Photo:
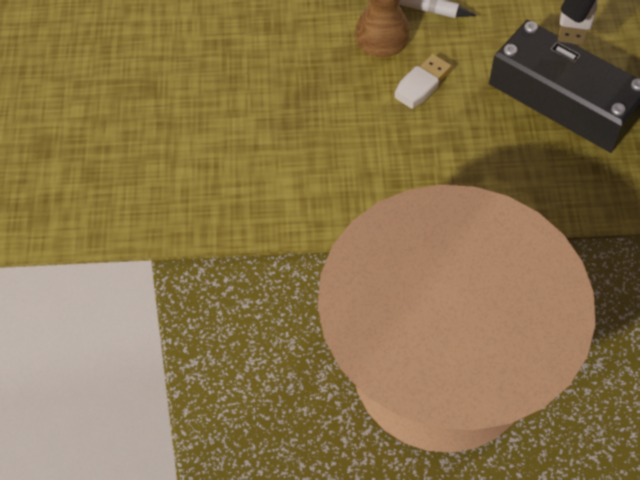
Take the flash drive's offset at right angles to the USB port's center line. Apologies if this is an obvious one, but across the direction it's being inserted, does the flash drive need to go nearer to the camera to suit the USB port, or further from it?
nearer

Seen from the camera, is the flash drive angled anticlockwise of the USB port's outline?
Yes

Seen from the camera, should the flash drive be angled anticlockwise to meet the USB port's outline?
No

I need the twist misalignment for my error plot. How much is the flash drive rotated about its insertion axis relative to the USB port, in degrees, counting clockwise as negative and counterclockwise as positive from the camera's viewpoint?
27°

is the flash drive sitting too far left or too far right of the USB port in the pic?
too far right
